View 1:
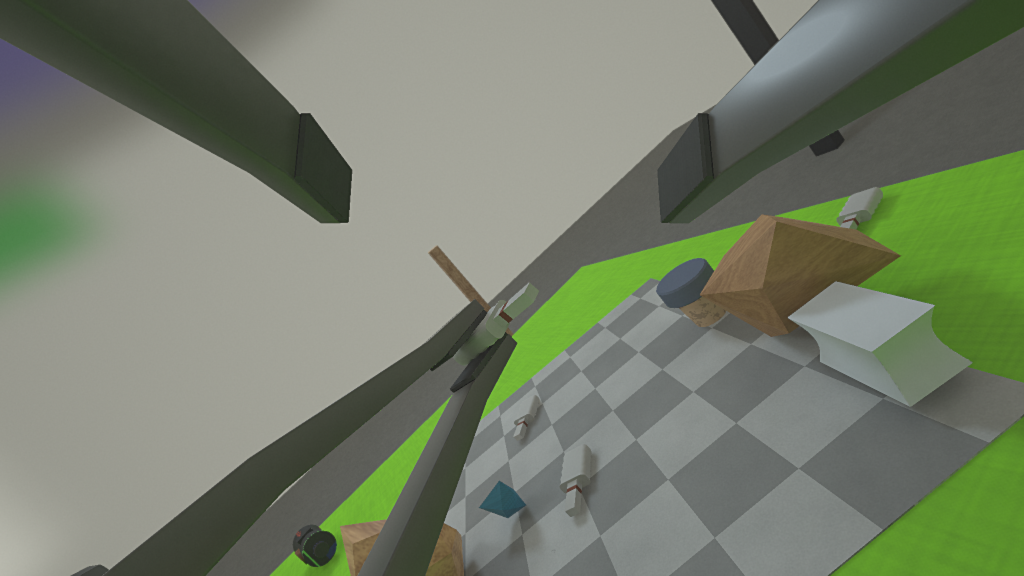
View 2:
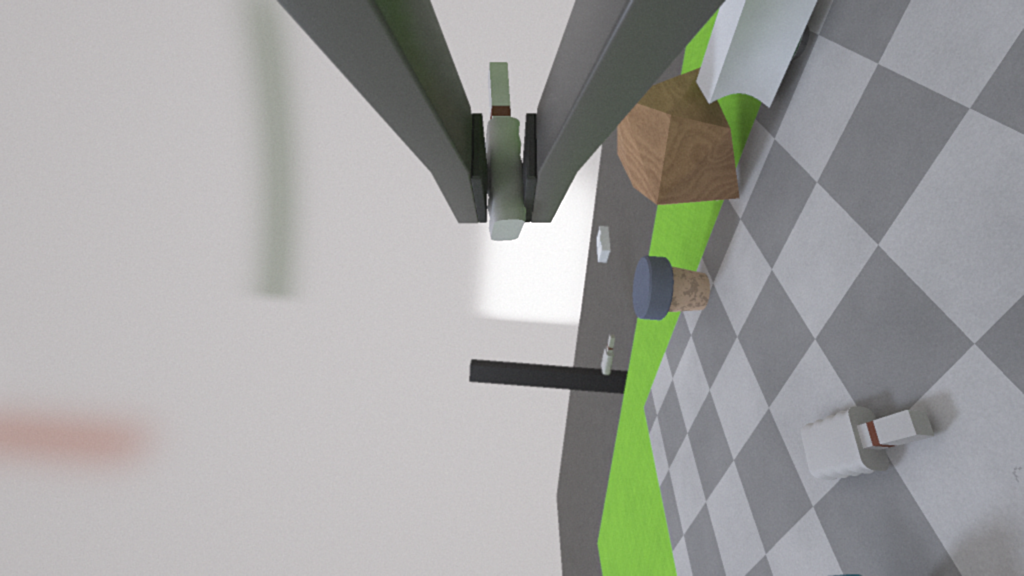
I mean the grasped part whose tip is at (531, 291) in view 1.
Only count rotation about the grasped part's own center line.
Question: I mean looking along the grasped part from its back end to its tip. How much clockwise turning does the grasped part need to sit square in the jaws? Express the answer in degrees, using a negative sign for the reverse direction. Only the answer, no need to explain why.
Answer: -6.1
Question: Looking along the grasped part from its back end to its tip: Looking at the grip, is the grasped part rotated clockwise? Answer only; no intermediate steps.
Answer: Yes
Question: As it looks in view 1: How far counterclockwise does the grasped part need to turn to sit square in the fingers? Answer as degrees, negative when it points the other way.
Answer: -6.1
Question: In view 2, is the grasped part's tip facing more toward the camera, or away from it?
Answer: Away
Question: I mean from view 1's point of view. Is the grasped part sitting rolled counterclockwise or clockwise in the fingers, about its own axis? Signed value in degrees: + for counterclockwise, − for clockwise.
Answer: +6.1
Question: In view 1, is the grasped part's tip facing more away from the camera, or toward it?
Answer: Toward
